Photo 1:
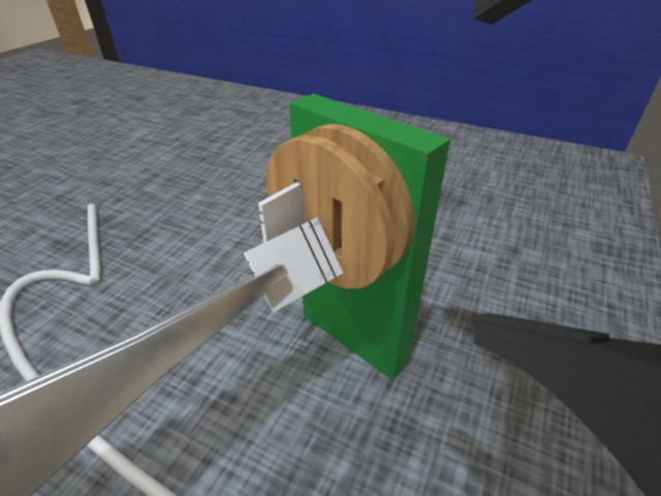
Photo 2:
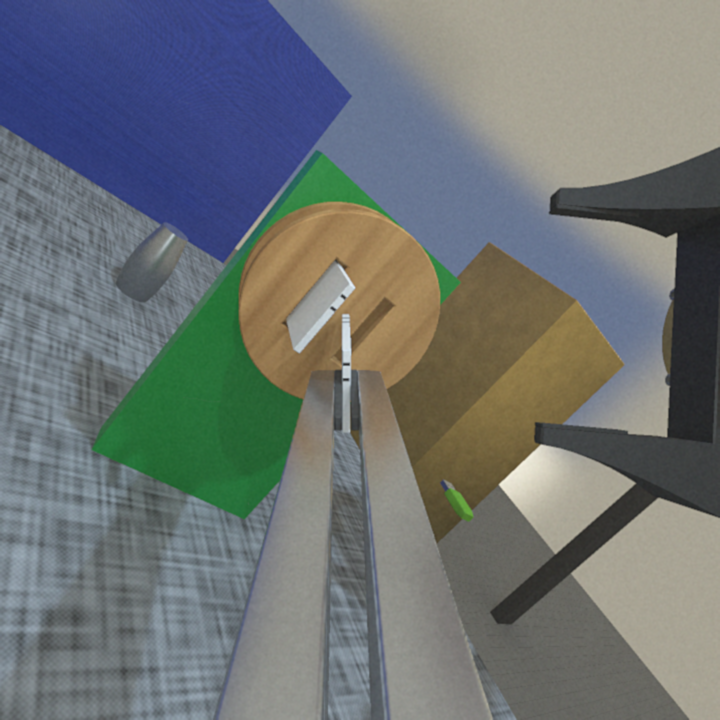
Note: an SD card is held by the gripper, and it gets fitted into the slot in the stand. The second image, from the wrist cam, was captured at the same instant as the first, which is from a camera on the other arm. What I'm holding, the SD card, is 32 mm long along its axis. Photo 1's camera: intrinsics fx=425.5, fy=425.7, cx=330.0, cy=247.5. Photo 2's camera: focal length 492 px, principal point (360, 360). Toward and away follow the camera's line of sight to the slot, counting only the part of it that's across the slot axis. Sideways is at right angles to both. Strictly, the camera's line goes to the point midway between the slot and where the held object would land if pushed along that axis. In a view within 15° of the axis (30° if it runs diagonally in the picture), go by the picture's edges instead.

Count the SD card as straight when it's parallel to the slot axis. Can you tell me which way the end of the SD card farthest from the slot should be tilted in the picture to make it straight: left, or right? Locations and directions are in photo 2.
Right
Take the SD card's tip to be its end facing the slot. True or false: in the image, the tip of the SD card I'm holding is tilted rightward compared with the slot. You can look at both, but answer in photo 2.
True
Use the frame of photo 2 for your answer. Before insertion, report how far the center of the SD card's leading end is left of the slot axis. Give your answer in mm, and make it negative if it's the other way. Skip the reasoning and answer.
+7.5
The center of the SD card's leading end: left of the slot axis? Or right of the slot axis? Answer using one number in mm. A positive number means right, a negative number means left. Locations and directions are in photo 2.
-7.5
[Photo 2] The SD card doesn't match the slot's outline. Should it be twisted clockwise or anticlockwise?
clockwise
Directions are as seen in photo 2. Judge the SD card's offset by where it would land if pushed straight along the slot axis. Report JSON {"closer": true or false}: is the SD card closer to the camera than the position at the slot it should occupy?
{"closer": false}
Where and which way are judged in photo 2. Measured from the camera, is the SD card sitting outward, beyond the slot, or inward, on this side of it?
Outward
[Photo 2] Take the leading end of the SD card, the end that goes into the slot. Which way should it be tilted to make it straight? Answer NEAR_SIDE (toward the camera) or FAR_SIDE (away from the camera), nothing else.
NEAR_SIDE
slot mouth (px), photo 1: (336, 229)
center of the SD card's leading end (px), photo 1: (329, 245)
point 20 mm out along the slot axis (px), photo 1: (299, 254)
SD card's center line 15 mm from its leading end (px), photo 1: (297, 262)
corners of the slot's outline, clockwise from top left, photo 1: (332, 198), (341, 202), (340, 257), (332, 252)
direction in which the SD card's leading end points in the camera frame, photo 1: [0.80, -0.42, 0.42]
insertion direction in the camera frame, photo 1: [0.67, -0.48, 0.57]
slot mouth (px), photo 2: (362, 332)
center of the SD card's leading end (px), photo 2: (345, 350)
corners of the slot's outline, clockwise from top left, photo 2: (384, 298), (394, 306), (341, 365), (331, 358)
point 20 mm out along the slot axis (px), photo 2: (378, 360)
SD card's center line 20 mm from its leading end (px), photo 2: (346, 374)
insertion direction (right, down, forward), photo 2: [-0.22, -0.44, 0.87]
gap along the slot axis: 2.4 mm
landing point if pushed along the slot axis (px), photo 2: (344, 347)
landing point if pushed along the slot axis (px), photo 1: (333, 242)
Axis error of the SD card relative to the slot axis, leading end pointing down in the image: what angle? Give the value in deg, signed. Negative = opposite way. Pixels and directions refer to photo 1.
+7
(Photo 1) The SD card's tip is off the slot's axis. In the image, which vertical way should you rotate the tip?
Up
